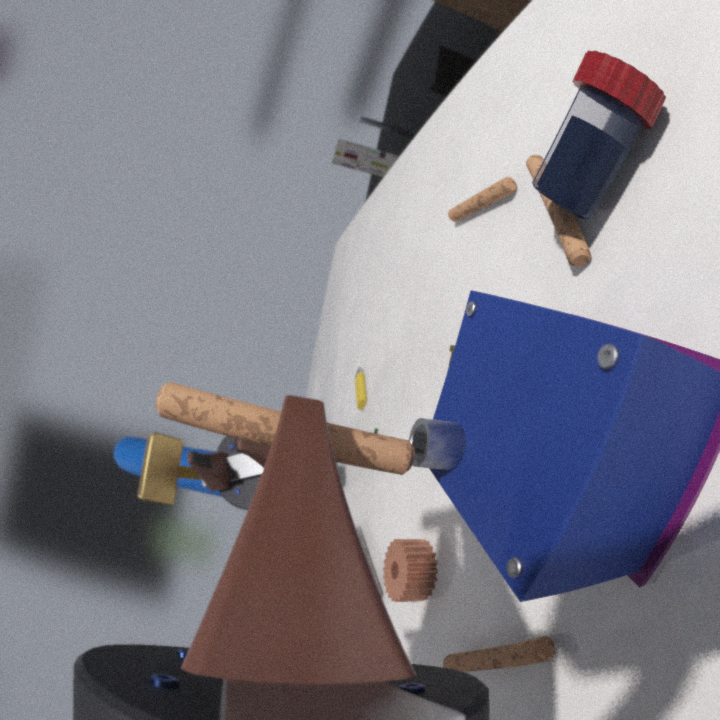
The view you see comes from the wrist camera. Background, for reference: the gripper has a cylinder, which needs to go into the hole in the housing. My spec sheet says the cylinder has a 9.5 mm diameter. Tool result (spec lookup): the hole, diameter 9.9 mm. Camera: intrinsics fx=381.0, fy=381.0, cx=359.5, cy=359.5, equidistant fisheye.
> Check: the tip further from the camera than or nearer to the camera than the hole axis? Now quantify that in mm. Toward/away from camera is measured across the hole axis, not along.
nearer, 1 mm

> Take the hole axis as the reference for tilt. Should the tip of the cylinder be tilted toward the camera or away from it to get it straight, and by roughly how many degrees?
Away from the camera, 5°

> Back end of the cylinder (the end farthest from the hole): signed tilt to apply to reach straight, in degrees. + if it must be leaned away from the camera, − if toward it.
-5°

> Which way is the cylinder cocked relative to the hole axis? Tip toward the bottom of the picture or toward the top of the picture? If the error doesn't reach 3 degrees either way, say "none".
down

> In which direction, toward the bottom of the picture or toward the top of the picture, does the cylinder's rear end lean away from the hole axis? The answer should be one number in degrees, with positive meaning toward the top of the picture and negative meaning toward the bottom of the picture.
5
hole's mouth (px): (418, 442)
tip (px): (410, 458)
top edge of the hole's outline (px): (420, 424)
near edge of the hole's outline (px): (426, 442)
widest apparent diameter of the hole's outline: 36 px
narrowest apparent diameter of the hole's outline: 15 px
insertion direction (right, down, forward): [0.95, 0.18, 0.24]
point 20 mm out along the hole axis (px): (347, 433)
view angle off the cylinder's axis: 72 degrees
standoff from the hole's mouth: 2 mm
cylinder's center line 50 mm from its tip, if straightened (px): (218, 431)
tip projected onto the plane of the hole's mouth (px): (417, 459)
